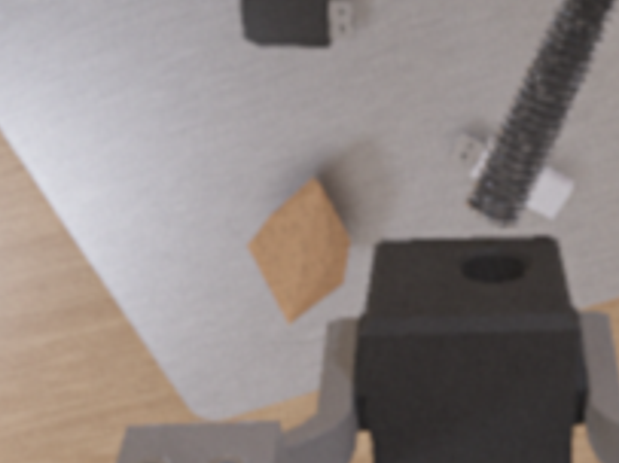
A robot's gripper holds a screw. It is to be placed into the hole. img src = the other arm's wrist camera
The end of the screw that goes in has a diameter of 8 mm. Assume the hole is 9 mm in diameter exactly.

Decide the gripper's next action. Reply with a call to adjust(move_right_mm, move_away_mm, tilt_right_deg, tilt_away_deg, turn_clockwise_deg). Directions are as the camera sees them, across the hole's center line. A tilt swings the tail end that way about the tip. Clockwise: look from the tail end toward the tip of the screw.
adjust(0.4, -1.9, -25, -7, 0)
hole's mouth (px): (493, 264)
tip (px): (490, 215)
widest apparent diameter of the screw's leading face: 58 px
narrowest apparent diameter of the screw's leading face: 16 px
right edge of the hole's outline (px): (527, 264)
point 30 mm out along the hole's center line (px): (490, 37)
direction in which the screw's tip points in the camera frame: [-0.42, 0.84, 0.35]
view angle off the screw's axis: 74°
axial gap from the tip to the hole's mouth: 6.3 mm
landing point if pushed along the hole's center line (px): (490, 258)
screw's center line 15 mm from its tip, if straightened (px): (488, 104)
